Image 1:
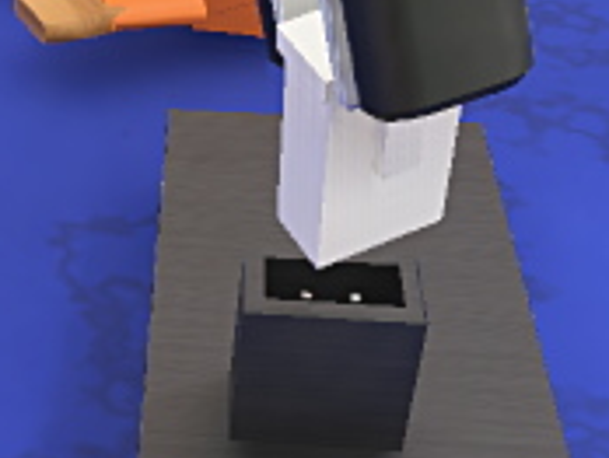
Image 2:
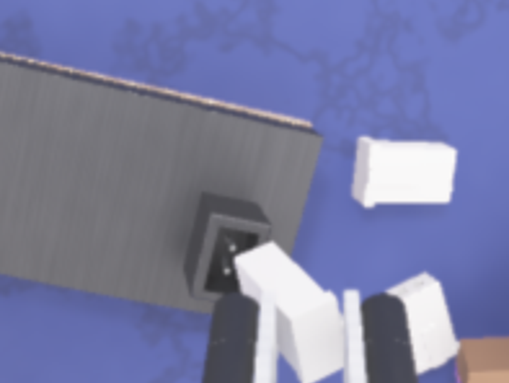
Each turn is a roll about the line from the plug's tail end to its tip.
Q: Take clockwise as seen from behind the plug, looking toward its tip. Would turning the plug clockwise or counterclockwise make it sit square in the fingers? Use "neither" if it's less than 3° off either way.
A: clockwise
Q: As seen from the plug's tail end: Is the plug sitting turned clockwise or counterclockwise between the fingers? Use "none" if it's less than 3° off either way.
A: counterclockwise
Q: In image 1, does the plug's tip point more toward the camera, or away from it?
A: away
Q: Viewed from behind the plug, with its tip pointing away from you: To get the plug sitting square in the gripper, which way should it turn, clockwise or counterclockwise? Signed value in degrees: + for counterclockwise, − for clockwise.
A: -10
